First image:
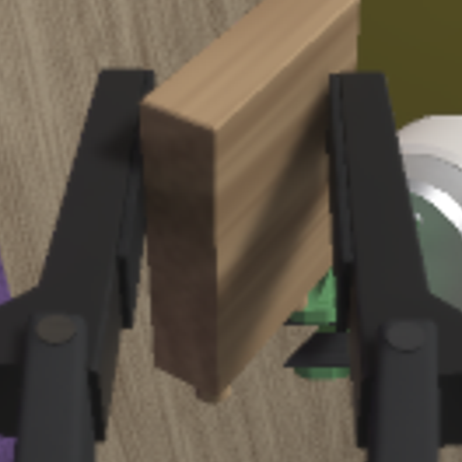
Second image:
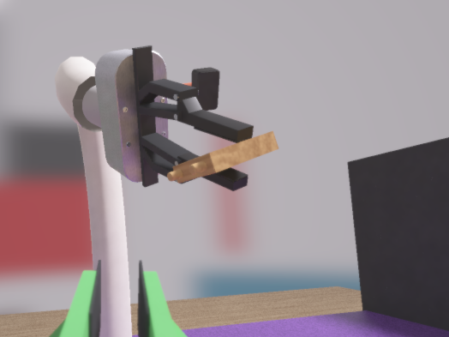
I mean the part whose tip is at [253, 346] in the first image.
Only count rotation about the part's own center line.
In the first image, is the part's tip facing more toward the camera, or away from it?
away
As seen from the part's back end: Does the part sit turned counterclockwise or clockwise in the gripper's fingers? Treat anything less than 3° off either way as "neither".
clockwise
